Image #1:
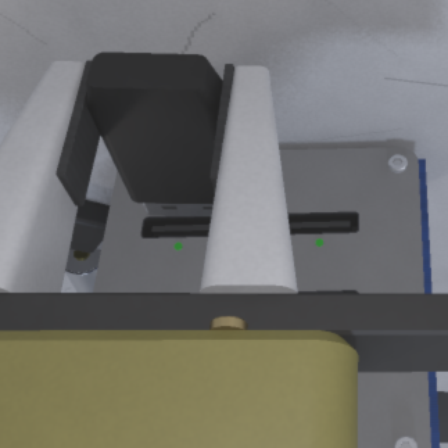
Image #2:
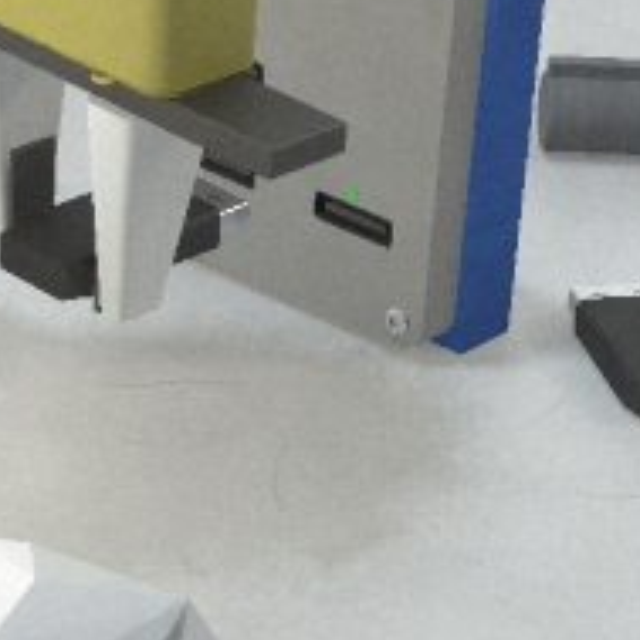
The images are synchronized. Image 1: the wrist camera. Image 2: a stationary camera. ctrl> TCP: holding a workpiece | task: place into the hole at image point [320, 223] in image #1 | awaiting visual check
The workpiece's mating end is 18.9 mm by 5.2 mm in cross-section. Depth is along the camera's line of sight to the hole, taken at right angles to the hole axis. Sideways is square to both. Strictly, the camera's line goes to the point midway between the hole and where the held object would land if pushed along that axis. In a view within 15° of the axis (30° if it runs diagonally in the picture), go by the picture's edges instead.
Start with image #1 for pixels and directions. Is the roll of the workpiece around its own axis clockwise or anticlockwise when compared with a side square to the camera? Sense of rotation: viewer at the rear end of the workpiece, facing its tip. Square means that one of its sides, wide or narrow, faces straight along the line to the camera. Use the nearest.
Clockwise
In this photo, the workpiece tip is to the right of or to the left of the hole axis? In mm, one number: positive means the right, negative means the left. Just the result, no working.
-25.3
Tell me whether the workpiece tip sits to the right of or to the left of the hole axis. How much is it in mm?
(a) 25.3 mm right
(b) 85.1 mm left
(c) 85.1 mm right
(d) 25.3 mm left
d
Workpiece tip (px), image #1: [194, 206]
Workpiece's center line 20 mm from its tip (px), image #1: [176, 153]
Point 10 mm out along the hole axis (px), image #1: [316, 204]
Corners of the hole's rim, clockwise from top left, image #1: [282, 214], [358, 212], [358, 231], [281, 233]
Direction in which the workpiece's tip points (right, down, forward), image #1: [-0.07, 0.54, 0.84]
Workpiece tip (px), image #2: [214, 196]
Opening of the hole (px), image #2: [218, 161]
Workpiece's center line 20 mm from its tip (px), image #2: [133, 227]
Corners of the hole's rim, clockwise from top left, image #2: [184, 134], [255, 164], [253, 189], [182, 158]
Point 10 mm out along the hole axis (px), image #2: [184, 175]
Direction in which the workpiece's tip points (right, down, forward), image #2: [0.67, -0.24, 0.70]
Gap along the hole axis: 28.1 mm
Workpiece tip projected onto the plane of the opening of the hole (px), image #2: [312, 157]
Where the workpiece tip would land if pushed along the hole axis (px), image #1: [222, 259]
